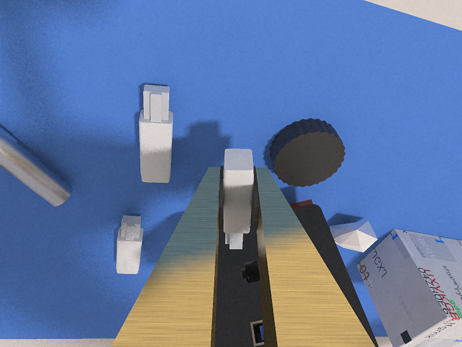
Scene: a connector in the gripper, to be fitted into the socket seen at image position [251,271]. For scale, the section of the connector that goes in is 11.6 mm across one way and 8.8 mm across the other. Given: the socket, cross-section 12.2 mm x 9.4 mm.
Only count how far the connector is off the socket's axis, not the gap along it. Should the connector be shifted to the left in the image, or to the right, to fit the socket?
It should be shifted to the right.

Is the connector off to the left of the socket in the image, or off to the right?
It's off to the left.

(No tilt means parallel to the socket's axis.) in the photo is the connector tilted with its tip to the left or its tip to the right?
left

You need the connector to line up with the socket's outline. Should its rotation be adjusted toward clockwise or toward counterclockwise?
It should be adjusted toward counterclockwise.

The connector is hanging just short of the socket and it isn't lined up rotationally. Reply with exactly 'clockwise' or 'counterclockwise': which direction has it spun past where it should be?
clockwise

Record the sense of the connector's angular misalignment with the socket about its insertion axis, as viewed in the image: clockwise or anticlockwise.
clockwise

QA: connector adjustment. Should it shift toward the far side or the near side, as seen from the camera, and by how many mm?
Near side, 13.0 mm

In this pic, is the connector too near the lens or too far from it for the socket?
Too far

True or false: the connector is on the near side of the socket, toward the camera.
False
